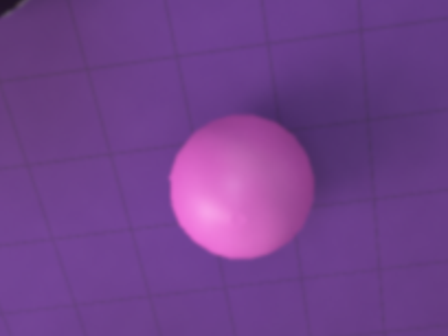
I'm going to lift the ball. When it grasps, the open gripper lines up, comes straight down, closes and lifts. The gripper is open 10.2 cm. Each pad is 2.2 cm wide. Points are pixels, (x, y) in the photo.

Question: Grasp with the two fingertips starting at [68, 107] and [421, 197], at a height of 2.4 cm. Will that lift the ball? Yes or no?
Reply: Yes
